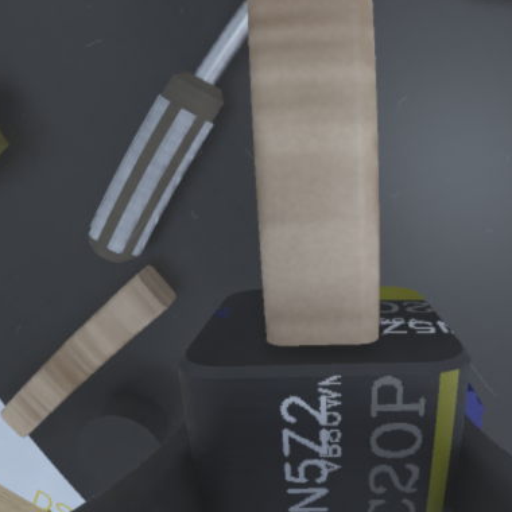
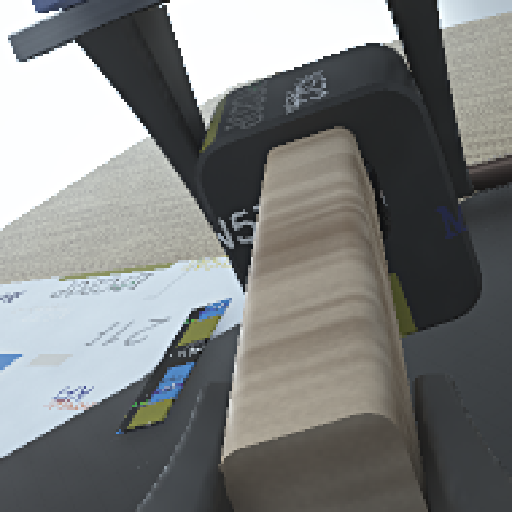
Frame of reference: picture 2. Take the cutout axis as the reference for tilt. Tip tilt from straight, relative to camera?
2.3° away from the camera.

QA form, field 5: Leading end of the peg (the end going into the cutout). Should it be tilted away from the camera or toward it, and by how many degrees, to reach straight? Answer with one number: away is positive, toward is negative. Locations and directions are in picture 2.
-2.3°

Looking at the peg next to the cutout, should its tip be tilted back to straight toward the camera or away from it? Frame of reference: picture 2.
Its tip should be tilted back toward the camera.

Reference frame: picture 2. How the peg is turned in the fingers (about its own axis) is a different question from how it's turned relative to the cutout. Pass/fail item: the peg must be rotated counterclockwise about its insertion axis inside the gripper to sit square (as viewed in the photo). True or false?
False

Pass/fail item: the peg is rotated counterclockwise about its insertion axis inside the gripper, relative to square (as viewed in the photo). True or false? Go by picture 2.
True

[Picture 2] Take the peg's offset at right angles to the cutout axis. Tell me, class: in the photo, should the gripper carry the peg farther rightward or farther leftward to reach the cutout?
It should carry it farther rightward.

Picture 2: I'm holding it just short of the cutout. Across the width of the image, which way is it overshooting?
To the left.

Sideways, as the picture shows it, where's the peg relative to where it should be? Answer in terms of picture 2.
Too far left

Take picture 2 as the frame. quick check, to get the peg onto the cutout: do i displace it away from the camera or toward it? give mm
away from the camera, 7 mm

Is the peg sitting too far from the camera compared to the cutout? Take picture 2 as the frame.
No

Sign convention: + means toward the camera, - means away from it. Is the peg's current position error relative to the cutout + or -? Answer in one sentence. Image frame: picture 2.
The error is +.
